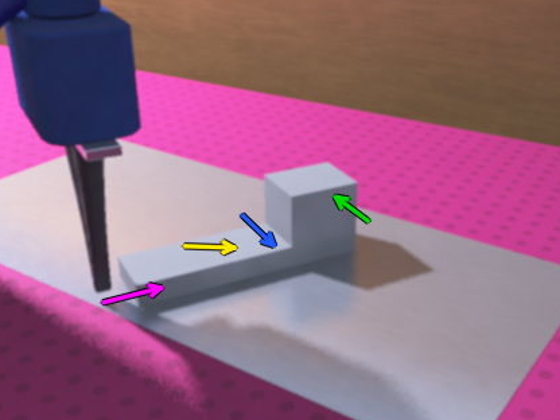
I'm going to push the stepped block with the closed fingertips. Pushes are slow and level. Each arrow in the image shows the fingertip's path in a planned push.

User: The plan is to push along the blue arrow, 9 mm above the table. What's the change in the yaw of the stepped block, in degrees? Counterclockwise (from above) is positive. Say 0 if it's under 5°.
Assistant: 0
